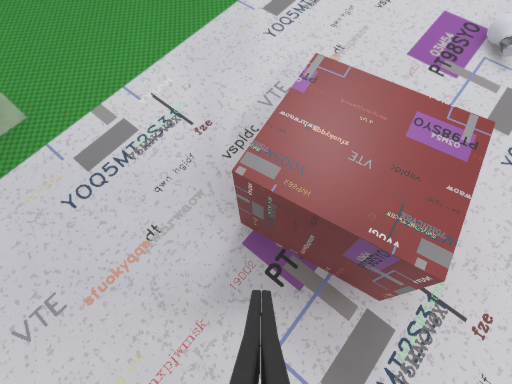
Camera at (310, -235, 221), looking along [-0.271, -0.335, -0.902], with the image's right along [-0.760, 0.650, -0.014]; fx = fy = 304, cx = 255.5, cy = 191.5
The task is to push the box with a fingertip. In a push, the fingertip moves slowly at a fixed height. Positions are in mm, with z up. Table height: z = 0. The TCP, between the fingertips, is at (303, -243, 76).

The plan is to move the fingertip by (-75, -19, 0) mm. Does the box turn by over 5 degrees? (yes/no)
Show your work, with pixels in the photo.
The push goes from (261, 309) to (343, 183).
In the photo, it goes mostly up.
The center of mass is at (348, 180). Projected to the push's height, it's at (364, 151).
The push's line passes through the center of mass.
Pushing up, through the center of mass, slides it with almost no turn.
Answer: no

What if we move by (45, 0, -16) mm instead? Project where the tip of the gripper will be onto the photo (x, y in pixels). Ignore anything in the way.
(186, 381)

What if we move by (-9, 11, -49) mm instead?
(285, 320)
